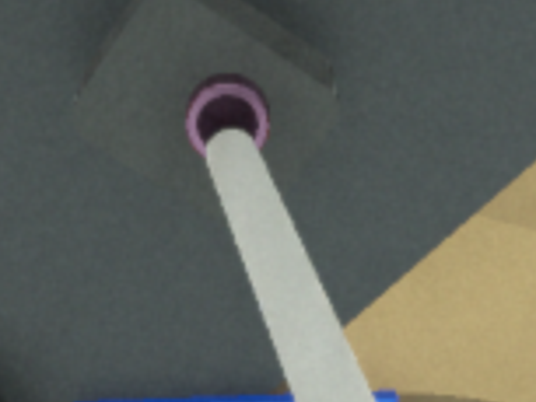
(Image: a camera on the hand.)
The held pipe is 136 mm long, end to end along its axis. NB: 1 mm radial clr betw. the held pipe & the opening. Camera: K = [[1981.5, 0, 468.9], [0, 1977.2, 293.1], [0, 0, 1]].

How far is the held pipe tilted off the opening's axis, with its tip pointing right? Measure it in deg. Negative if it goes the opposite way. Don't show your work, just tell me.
-7
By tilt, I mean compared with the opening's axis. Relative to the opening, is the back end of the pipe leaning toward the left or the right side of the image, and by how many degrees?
Toward the right side, 7 degrees
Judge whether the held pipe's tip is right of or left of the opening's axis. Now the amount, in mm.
right, 0.6 mm
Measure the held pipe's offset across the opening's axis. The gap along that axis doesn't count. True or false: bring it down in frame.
False
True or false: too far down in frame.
True
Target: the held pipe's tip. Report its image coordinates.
(231, 153)
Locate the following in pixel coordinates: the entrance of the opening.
(227, 124)
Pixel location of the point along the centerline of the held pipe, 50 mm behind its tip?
(277, 263)
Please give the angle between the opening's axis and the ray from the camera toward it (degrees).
14 degrees
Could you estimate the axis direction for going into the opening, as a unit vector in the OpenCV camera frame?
[-0.11, -0.32, 0.94]
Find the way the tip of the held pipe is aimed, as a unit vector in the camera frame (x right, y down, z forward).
[-0.22, -0.32, 0.92]
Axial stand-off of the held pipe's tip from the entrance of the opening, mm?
Hard to tell when looking along the axis: roughly 0 to 19 mm. A side view would help.
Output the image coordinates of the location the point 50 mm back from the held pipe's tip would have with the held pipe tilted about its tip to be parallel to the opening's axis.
(228, 262)
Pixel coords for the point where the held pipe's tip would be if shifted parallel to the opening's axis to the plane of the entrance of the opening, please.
(231, 132)
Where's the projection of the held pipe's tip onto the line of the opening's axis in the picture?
(226, 145)
